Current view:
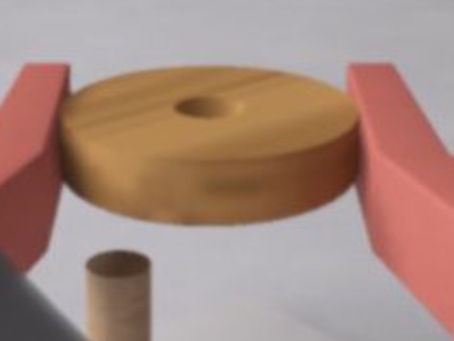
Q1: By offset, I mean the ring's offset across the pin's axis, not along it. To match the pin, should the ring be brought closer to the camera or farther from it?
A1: Closer

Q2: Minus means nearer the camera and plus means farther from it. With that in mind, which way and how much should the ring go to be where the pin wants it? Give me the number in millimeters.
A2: -5 mm

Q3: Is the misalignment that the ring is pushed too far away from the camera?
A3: Yes

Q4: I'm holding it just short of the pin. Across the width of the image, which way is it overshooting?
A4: To the right.

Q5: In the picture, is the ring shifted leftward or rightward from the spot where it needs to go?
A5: It's shifted rightward.

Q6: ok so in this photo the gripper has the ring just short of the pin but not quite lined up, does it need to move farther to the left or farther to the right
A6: farther to the left
